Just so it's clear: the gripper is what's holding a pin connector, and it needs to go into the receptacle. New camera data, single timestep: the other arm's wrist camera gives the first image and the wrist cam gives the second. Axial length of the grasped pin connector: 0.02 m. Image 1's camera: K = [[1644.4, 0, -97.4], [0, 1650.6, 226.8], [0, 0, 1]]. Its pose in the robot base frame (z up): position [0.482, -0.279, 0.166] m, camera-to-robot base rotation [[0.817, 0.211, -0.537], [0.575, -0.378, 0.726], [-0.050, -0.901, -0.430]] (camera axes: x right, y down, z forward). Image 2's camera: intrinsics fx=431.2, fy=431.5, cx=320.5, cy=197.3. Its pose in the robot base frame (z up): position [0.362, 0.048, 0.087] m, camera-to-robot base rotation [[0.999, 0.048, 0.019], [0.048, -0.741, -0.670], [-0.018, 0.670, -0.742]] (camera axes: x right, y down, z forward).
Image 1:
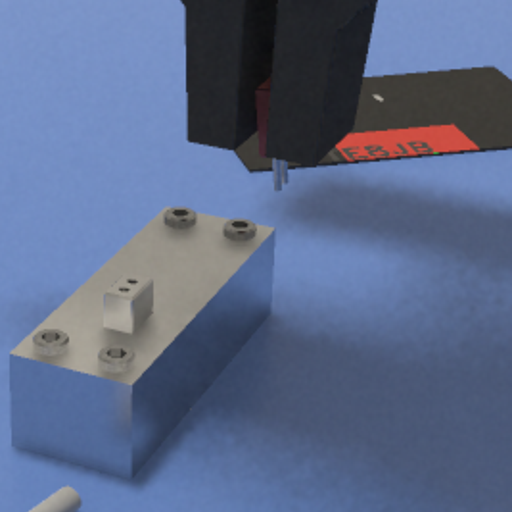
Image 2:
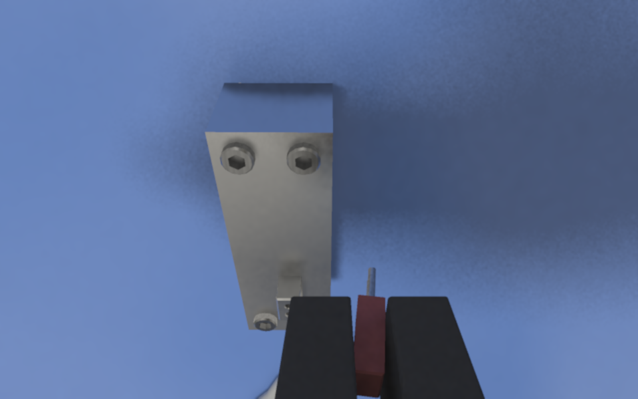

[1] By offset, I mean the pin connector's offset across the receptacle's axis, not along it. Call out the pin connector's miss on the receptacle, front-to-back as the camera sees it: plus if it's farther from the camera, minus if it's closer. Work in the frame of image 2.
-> -28.9 mm

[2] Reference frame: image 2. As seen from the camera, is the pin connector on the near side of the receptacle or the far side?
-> near

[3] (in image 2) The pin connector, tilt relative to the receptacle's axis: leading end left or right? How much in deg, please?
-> right, 6.0°

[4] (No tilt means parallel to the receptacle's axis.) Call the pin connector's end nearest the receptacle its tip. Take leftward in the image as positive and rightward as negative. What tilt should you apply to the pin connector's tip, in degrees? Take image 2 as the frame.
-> 6.0°

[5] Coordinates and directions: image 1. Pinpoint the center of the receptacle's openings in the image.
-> (128, 284)

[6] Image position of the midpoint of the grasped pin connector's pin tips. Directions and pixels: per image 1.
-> (281, 186)

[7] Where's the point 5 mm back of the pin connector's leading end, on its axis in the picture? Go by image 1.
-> (279, 161)

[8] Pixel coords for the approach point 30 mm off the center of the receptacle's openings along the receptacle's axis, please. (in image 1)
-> (130, 130)

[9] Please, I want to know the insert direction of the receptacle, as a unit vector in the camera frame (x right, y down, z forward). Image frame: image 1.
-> [0.05, 0.90, 0.43]

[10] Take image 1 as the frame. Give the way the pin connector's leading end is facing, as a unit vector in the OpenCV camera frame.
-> [0.14, 0.91, 0.38]

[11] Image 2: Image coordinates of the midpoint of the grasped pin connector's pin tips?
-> (371, 275)

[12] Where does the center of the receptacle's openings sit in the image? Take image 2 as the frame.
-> (288, 310)

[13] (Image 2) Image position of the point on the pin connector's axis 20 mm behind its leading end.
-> (366, 383)

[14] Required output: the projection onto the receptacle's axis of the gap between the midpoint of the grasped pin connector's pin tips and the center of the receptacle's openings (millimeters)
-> 11.2 mm

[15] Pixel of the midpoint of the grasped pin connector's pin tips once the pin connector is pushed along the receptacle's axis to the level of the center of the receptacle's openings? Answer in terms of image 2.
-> (367, 230)

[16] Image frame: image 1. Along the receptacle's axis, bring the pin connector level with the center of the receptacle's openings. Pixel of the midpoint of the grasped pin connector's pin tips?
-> (278, 240)
